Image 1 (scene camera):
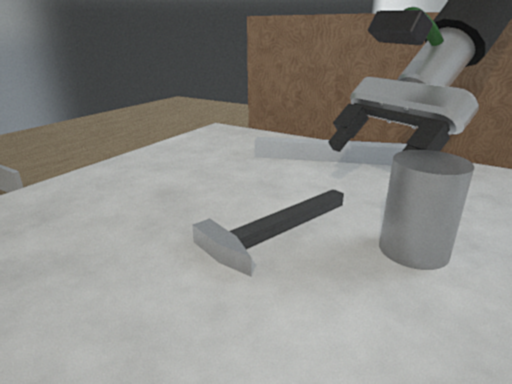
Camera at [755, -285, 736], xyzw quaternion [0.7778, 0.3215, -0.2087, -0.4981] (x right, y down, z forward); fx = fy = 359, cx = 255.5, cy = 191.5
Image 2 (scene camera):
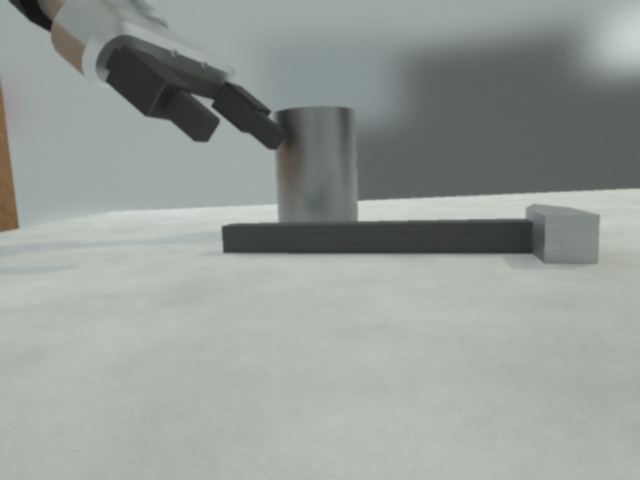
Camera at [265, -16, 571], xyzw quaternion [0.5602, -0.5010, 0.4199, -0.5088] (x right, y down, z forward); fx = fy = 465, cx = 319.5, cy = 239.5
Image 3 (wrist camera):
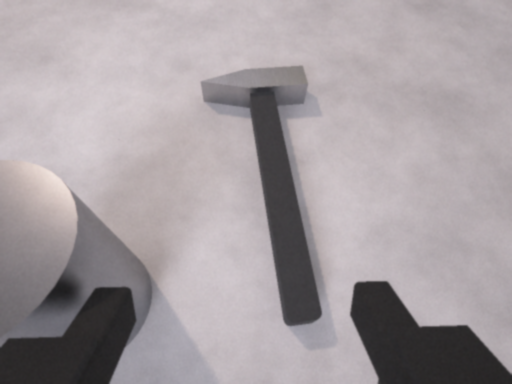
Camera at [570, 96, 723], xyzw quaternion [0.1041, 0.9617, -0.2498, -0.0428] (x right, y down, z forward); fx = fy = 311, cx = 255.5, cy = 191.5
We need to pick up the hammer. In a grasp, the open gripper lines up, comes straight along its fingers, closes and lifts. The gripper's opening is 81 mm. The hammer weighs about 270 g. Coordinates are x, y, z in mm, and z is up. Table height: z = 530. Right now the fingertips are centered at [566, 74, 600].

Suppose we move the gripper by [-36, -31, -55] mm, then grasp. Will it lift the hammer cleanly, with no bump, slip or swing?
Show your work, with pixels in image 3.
Open fingertips: [225, 252] and [360, 249]
Their height above the table: 15 mm
Way in: clear.
The fingers overlap it by 12 mm from their tips.
Width at the pads: 19 mm
Once gripped, the pads press on it about 10° from head-on.
Weight: about 270 g
Center of mass: [264, 97]
That's more twist than the pads can resist.
Answer: No.
